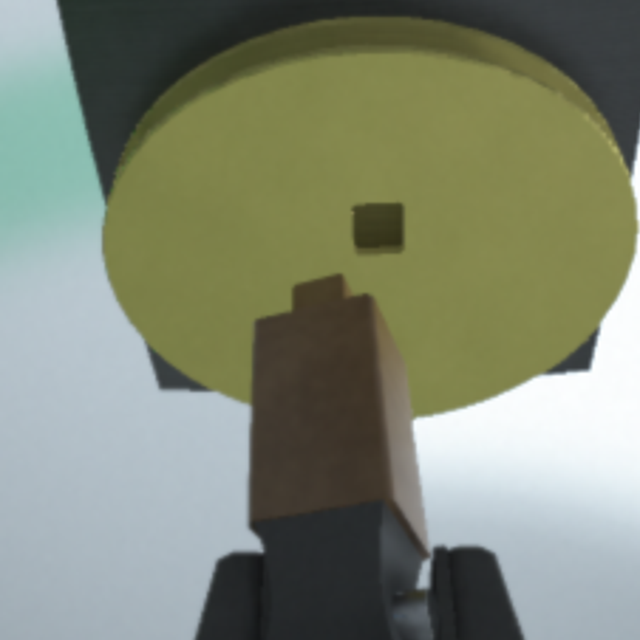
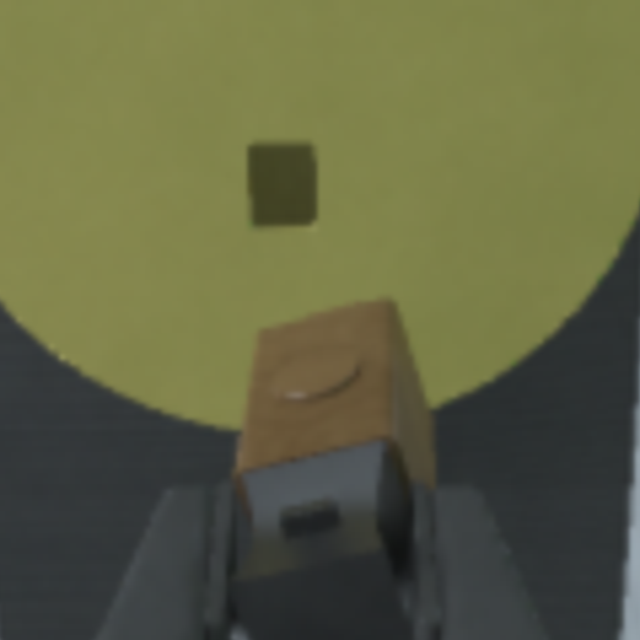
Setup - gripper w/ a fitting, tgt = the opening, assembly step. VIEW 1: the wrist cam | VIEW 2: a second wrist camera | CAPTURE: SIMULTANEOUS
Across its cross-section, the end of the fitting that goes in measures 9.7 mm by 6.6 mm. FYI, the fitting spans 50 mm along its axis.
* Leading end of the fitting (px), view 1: (329, 302)
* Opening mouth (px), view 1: (378, 229)
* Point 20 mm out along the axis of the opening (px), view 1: (385, 331)
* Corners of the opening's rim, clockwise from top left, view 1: (351, 204), (404, 201), (404, 253), (354, 255)
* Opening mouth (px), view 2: (282, 187)
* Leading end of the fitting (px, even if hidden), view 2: (346, 347)
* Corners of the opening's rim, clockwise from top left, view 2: (246, 142), (315, 141), (317, 230), (250, 232)
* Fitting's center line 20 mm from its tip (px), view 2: (342, 445)
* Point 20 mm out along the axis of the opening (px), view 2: (278, 255)
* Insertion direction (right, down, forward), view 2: [0.00, -0.33, 0.94]
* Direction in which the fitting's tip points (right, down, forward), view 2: [0.04, -0.36, 0.93]
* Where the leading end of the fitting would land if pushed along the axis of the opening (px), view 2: (344, 261)
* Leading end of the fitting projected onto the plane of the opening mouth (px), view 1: (329, 185)
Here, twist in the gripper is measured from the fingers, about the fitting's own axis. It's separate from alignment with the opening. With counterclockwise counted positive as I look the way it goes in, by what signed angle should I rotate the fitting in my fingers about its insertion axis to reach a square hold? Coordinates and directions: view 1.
-16.7°
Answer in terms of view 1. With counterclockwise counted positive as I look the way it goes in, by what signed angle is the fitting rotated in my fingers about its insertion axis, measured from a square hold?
16.7°
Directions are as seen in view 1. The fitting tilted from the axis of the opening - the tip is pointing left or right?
Left
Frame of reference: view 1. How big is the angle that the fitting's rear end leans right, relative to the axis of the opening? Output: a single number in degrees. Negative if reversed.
2.0
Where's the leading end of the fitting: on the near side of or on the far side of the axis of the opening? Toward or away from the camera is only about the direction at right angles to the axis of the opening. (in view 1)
Near side
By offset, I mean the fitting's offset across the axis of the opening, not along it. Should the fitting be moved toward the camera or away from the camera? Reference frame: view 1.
away from the camera
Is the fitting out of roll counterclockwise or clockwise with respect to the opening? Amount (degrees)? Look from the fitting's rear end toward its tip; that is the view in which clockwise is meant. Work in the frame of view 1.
15.4° counterclockwise
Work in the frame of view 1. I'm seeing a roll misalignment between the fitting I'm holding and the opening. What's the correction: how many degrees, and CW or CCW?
15.4° CW
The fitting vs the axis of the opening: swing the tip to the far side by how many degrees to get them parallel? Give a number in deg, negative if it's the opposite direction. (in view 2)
1.4
